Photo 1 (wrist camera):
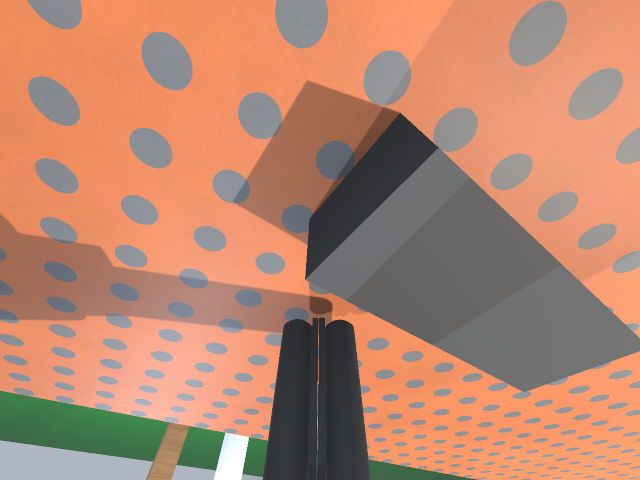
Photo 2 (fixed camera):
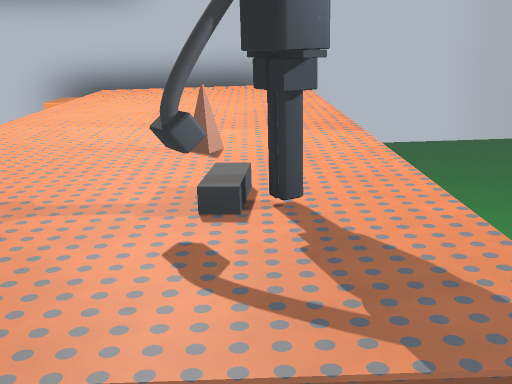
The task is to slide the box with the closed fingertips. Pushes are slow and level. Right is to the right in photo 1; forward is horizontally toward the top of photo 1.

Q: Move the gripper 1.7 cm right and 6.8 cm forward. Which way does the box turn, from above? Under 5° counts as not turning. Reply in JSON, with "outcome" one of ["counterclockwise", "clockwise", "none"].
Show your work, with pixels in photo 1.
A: The push goes from (318, 335) to (393, 165).
In photo 1, it goes mostly up.
The center of mass is at (475, 281). Projected to the push's height, it's at (467, 270).
The push's line passes left of the center of mass.
Pushing up, left of the center of mass, turns it clockwise.
Answer: {"outcome": "clockwise"}

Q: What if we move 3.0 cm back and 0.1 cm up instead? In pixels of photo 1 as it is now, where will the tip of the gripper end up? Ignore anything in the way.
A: (318, 374)

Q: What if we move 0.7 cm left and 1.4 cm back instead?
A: (301, 354)
